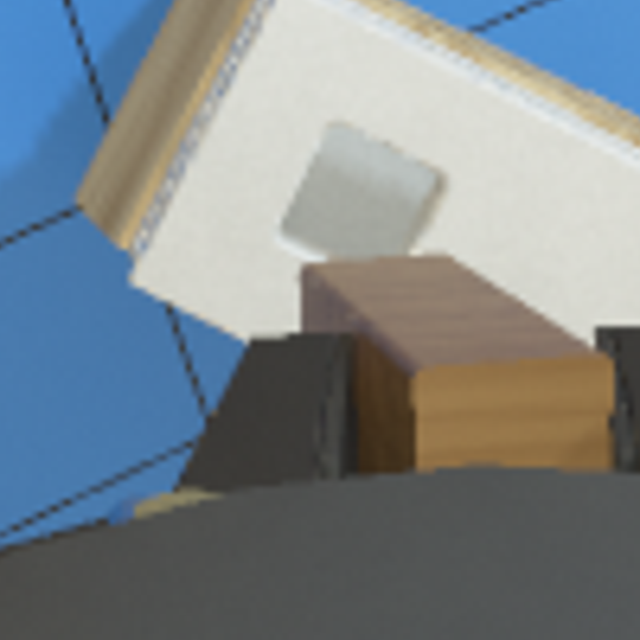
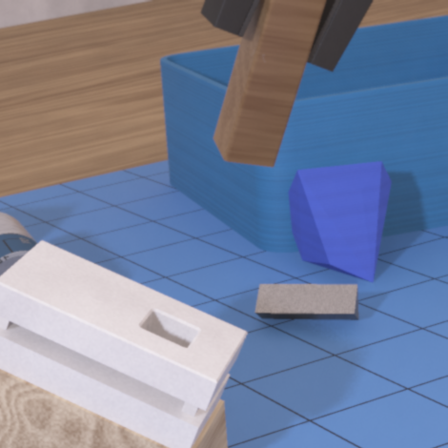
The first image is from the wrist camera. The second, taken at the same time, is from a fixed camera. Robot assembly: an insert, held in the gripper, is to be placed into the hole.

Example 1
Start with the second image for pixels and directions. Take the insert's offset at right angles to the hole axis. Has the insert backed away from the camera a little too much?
Yes

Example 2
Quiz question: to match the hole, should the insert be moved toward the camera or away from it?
Toward it

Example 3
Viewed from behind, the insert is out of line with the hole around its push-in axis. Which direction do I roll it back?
Clockwise

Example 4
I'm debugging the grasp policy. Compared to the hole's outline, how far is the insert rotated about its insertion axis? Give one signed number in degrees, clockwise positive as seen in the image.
-29°

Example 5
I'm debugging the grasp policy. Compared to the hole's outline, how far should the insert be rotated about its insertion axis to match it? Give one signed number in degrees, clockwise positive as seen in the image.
29°

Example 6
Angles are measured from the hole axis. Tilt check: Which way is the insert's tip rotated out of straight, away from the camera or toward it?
The tip is rotated 6° away from the camera.

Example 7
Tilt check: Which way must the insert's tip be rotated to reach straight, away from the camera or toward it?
The tip must be rotated 6° toward the camera.

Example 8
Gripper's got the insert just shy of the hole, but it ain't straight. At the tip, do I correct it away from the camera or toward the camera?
Toward

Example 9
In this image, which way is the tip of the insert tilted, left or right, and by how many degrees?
Right, 4 degrees

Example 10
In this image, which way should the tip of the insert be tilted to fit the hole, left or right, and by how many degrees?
Left, 4 degrees

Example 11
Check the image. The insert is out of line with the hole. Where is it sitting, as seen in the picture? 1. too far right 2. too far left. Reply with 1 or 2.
1
